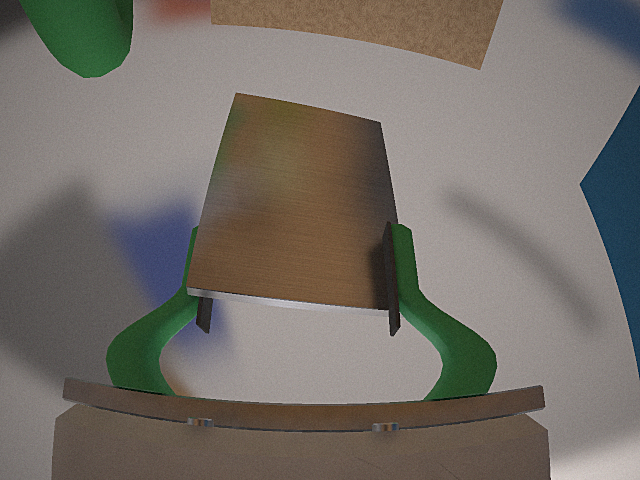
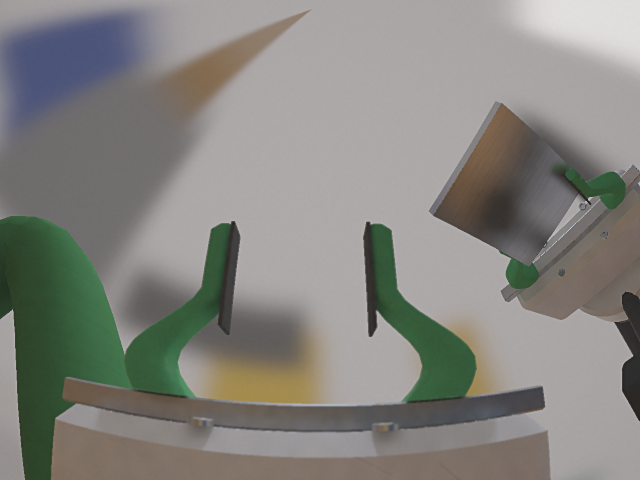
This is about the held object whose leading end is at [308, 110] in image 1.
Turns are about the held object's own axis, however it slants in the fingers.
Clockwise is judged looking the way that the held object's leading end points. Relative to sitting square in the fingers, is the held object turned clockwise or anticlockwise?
clockwise
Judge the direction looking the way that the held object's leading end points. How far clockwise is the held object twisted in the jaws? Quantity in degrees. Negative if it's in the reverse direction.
15
